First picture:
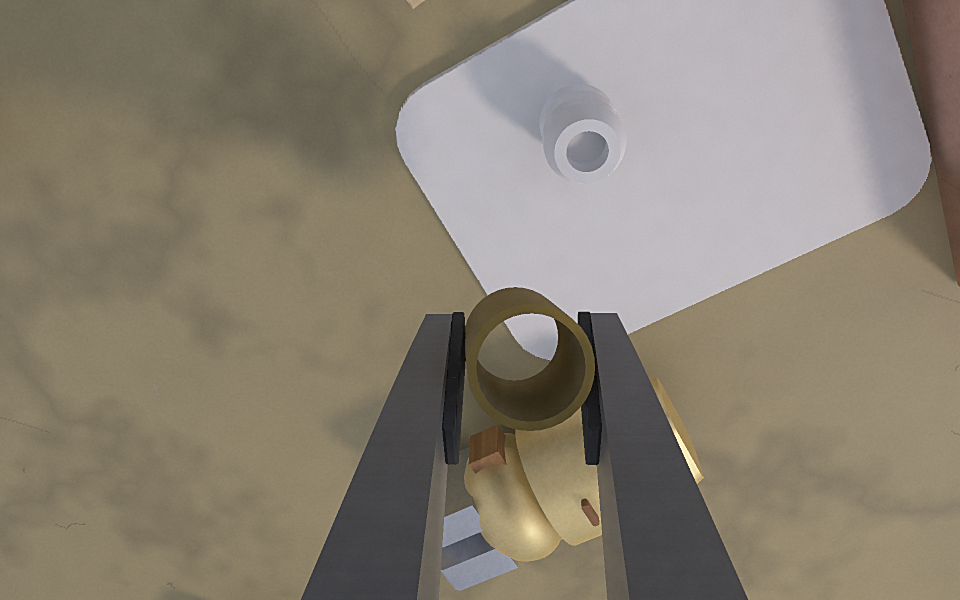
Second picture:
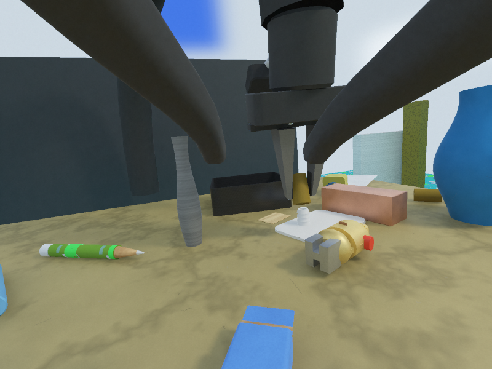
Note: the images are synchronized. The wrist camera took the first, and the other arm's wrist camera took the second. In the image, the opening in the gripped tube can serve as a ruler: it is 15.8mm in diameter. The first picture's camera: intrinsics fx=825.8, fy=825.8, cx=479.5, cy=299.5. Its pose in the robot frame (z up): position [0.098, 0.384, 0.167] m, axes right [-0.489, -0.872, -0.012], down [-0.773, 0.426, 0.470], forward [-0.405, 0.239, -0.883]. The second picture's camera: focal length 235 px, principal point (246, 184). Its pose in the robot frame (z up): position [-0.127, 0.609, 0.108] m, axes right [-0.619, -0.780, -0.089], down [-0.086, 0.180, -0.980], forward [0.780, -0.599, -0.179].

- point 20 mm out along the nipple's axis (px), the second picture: (302, 192)
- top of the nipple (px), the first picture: (587, 151)
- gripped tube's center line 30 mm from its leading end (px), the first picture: (530, 366)
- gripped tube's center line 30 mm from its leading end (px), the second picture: (297, 176)
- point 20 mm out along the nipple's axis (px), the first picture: (600, 190)
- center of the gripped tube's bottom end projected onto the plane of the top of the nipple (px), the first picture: (512, 298)

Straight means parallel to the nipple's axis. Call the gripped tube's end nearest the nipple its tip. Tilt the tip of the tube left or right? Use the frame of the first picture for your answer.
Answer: Right

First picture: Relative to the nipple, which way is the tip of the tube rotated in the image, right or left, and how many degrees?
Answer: Left, 6.4 degrees
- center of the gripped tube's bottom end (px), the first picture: (514, 337)
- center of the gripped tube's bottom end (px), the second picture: (301, 204)

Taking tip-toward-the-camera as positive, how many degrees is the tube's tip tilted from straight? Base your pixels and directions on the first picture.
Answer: -21.9 degrees

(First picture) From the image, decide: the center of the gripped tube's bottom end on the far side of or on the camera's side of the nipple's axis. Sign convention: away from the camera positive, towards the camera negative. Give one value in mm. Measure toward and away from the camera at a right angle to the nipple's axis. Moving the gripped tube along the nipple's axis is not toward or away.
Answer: 27.3

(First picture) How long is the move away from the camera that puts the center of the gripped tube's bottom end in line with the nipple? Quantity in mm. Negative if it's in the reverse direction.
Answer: -27.3

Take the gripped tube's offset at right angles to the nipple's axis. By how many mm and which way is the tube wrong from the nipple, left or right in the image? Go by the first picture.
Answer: 18.2 mm left

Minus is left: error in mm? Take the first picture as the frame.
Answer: -18.2 mm
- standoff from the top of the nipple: 15.2 mm
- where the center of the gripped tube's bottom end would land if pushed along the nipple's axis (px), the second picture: (302, 217)
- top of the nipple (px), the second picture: (302, 208)

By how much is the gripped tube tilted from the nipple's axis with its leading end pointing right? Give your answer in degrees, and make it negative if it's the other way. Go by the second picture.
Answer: 5.9

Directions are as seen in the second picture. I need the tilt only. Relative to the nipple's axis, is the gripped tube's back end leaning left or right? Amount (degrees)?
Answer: left, 5.9°
